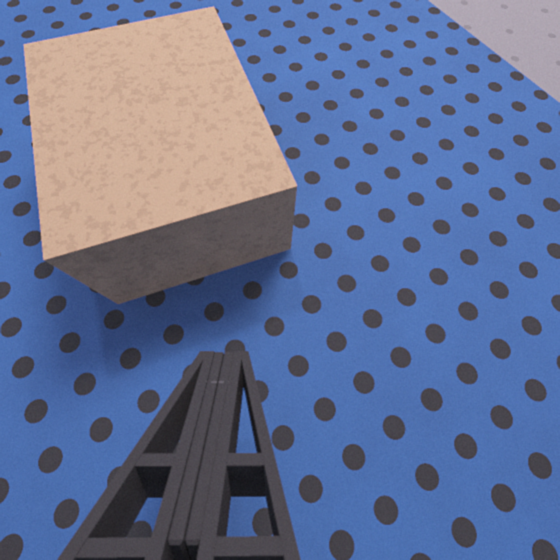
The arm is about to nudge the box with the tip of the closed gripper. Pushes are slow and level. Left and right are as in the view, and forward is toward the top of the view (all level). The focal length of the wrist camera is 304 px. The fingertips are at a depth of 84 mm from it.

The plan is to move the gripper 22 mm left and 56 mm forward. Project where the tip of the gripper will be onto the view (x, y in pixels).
(172, 197)

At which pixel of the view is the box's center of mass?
(166, 153)

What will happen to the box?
It slides along with almost no turn.
